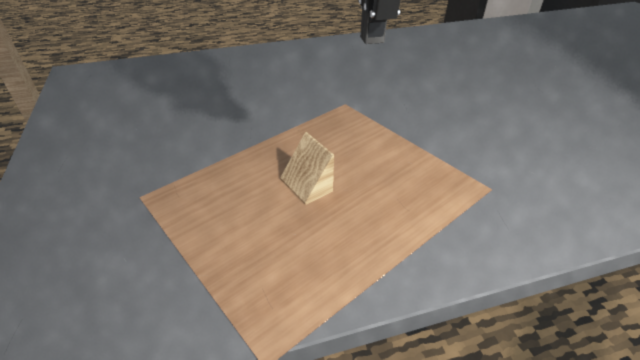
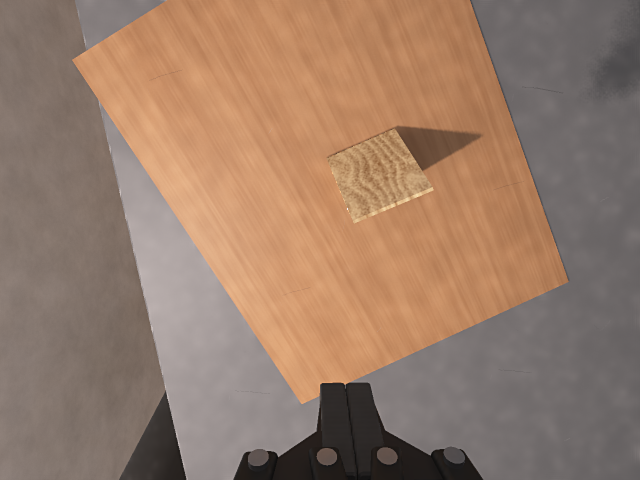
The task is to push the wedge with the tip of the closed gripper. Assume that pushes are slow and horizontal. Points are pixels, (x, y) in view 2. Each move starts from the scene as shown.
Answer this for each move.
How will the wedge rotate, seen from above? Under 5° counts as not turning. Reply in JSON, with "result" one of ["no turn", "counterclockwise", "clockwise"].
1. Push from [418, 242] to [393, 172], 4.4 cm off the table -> {"result": "counterclockwise"}
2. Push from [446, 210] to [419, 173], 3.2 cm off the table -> {"result": "counterclockwise"}
